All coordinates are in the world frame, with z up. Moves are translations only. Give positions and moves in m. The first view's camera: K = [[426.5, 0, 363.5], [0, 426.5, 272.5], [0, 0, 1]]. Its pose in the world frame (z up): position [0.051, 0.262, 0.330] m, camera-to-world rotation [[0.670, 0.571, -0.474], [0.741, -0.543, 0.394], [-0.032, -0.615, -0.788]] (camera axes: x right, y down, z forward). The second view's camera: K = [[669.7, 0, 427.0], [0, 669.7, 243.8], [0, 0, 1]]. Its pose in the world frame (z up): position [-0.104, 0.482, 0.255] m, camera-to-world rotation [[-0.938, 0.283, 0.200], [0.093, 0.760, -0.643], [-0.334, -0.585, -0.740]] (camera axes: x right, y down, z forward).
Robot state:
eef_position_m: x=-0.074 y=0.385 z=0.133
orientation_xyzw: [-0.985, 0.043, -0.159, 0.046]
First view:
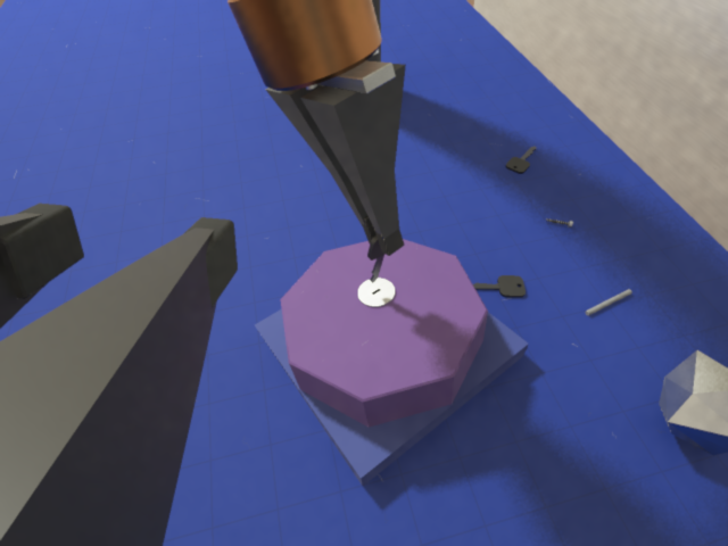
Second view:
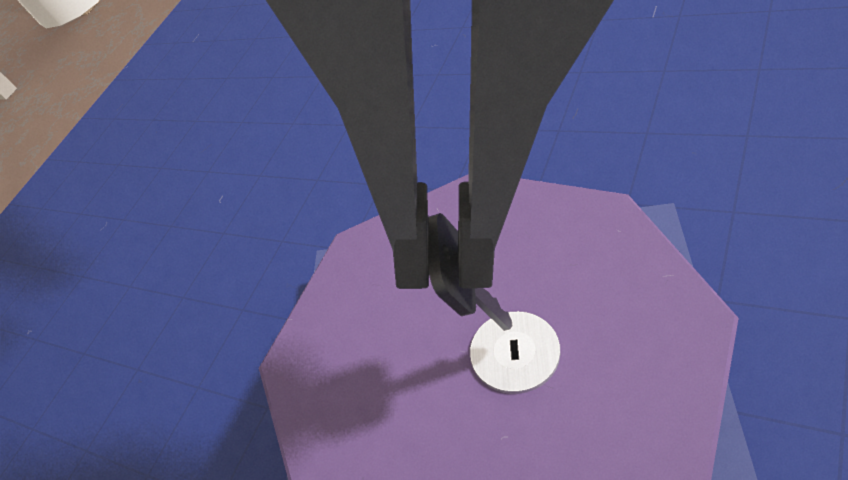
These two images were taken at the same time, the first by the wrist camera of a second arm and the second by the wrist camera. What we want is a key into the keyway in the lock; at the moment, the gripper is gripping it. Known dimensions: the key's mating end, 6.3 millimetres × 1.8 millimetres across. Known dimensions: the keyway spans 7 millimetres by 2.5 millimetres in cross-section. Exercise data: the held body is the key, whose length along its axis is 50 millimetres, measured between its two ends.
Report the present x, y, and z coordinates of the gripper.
x=-0.074 y=0.385 z=0.133

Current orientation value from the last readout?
[-0.985, 0.043, -0.159, 0.046]

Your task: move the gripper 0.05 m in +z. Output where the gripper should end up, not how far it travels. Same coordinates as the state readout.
x=-0.074 y=0.385 z=0.183

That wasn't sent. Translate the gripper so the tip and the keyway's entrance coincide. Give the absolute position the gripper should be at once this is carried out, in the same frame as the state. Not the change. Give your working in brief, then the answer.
Now at x=-0.074 y=0.385 z=0.133
Move by x=0.002 y=0.002 z=-0.012
x: -0.074 + 0.002 = -0.072
y: 0.385 + 0.002 = 0.387
z: 0.133 - 0.012 = 0.121
Final answer: x=-0.072 y=0.387 z=0.121
